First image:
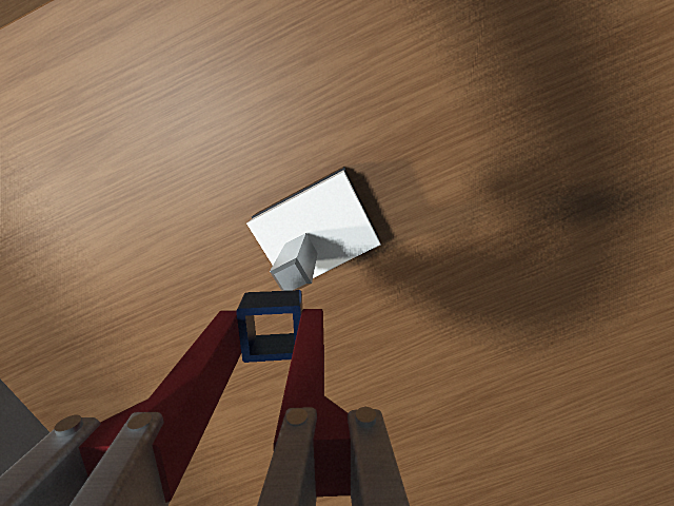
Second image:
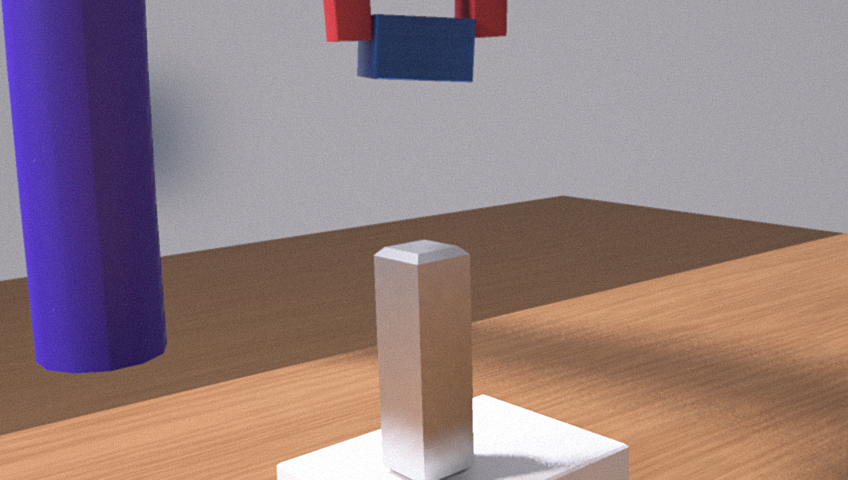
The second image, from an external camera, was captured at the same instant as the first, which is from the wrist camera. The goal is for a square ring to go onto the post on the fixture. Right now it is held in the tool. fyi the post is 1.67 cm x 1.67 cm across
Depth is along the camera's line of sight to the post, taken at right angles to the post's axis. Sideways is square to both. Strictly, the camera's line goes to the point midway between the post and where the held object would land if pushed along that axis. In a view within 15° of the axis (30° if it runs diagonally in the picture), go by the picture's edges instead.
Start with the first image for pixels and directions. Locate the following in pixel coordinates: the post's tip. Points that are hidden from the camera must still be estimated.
(290, 278)
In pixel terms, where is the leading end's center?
(275, 316)
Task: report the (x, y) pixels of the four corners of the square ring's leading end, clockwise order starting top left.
(243, 292), (301, 289), (304, 338), (249, 341)
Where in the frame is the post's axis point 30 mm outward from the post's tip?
(281, 303)
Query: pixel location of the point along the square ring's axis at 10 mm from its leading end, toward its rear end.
(272, 328)
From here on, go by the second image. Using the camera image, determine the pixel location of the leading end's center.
(413, 79)
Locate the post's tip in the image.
(421, 246)
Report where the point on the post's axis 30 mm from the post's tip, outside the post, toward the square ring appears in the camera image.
(417, 123)
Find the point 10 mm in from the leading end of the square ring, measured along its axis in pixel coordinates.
(414, 36)
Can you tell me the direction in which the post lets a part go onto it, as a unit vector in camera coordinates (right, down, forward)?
[0.03, 0.98, 0.19]
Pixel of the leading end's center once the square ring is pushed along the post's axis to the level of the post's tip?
(418, 247)
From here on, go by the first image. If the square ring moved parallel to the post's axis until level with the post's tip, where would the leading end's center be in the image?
(288, 279)
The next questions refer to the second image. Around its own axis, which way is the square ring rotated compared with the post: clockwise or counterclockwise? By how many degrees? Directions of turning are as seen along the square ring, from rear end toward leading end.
Clockwise, 27 degrees
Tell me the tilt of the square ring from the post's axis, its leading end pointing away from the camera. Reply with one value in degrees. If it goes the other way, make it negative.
0
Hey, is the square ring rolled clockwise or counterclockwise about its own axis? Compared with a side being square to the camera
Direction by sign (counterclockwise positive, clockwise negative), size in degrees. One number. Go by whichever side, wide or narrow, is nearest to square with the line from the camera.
+13
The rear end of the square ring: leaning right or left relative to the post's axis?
Right
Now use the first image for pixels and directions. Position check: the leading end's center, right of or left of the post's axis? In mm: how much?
Left, 0.6 mm
